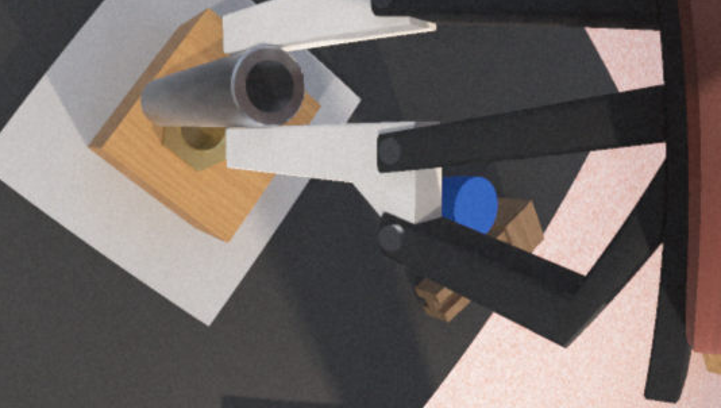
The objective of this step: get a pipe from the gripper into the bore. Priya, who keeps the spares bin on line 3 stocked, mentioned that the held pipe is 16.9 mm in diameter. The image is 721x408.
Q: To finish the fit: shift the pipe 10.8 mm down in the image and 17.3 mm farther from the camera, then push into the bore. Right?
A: Yes. It's already straight, so go ahead.

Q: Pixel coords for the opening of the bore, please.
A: (204, 126)

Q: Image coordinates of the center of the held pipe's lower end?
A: (164, 101)

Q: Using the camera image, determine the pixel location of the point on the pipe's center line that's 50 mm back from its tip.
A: (210, 94)

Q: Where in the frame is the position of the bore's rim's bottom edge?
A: (207, 150)

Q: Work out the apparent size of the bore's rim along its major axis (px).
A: 48 px

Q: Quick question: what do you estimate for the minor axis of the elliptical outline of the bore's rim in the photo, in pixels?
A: 45 px

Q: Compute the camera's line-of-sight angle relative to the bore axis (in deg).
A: 19°

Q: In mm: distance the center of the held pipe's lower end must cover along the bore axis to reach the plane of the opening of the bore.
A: 12.7 mm

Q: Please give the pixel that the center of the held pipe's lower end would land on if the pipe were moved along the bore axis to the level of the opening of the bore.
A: (155, 103)
